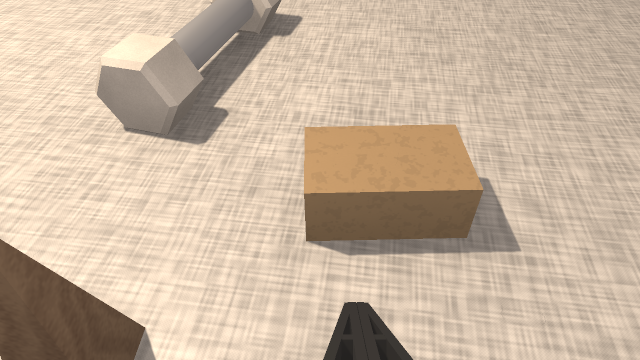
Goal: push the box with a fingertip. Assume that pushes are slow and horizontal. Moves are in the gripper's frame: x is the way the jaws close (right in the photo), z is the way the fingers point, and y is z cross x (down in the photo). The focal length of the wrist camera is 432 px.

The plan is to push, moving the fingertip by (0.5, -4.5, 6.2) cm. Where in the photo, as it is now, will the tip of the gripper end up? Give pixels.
(358, 163)

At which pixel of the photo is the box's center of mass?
(383, 180)

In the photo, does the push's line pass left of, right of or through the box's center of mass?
Left of it

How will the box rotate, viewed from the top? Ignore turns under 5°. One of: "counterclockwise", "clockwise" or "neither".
clockwise

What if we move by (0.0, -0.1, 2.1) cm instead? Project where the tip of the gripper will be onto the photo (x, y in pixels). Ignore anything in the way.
(352, 288)

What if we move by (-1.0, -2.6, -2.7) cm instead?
(325, 265)

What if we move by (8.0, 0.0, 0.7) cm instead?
(590, 309)
